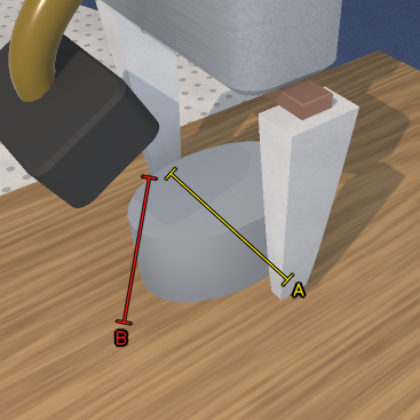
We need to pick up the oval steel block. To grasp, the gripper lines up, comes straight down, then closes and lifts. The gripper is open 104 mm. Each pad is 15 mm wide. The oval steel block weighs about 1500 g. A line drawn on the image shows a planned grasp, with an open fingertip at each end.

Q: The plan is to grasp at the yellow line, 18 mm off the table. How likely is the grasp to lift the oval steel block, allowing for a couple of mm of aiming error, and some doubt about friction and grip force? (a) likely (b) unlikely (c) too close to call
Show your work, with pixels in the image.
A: Open fingertips: (170, 173) and (287, 279)
Way in: clear.
The fingers overlap it by 24 mm from their tips.
Width at the pads: 62 mm
Once gripped, the pads press on it head-on.
Weight: about 1500 g
Center of mass: (222, 218), 1 mm horizontally from the middle of where it's gripped
The pads can hold that.
Answer: a
